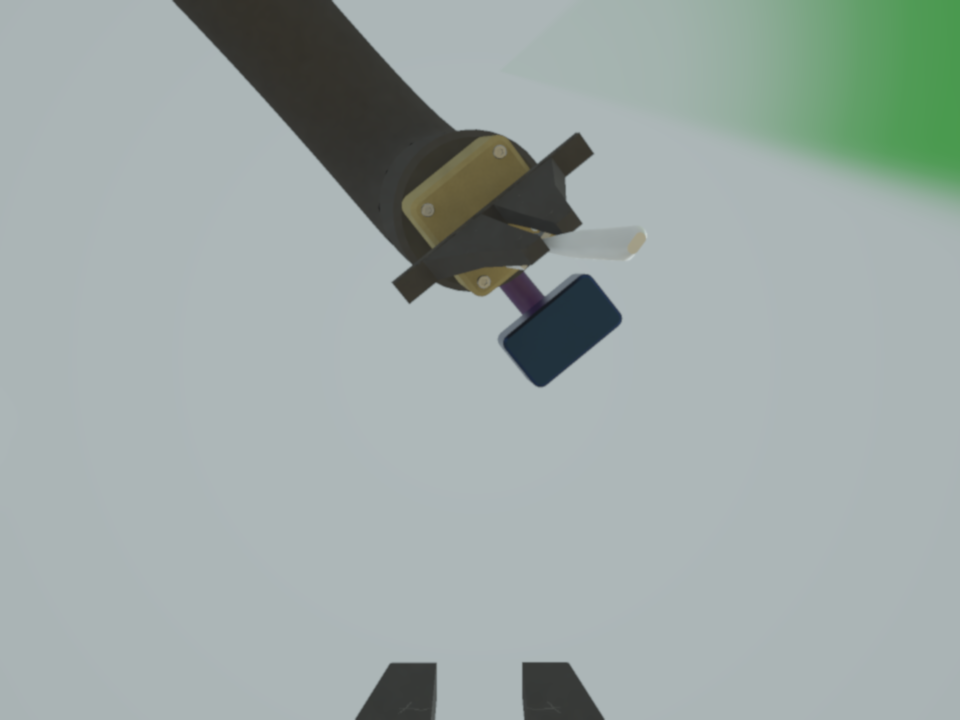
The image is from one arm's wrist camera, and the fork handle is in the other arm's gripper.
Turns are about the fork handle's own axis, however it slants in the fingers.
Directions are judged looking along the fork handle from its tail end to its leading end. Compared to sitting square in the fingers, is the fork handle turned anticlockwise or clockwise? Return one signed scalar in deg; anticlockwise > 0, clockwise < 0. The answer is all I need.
-15

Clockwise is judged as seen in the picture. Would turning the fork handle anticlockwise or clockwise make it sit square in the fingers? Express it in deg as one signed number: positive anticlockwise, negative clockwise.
-15

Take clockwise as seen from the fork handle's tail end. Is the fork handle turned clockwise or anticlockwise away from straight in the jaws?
Clockwise

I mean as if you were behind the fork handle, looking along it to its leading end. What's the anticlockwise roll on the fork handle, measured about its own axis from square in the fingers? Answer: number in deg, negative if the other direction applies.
-15
